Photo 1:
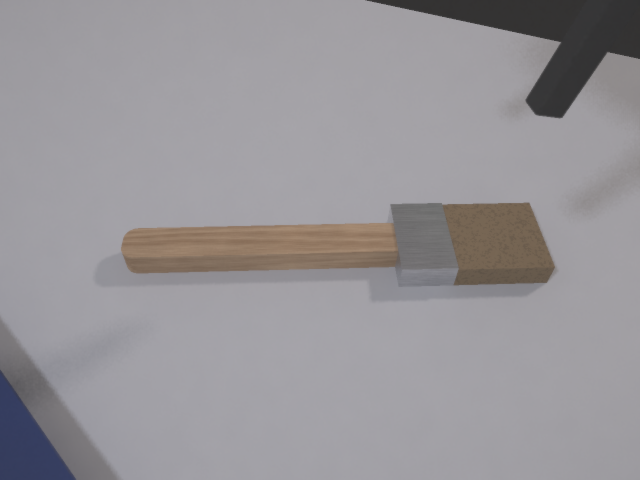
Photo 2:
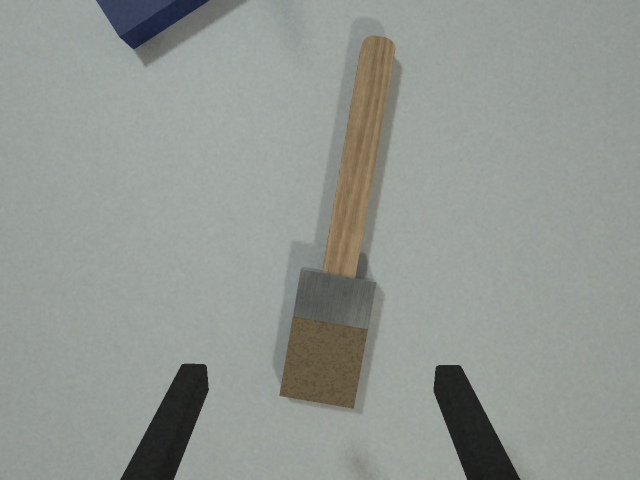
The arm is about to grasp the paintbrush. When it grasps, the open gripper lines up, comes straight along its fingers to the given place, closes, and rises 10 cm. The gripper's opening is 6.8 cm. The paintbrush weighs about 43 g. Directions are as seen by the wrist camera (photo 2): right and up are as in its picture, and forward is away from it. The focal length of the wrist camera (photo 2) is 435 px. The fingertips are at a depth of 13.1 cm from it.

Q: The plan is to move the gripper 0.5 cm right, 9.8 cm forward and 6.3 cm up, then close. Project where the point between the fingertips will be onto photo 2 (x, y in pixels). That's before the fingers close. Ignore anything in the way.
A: [330, 200]

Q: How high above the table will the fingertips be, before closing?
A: 1.6 cm

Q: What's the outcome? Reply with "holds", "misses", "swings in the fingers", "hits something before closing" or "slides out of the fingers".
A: misses

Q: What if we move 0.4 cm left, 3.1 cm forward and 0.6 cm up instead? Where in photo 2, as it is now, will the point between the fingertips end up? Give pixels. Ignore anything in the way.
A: [310, 335]

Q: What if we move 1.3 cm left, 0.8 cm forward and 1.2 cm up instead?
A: [280, 331]
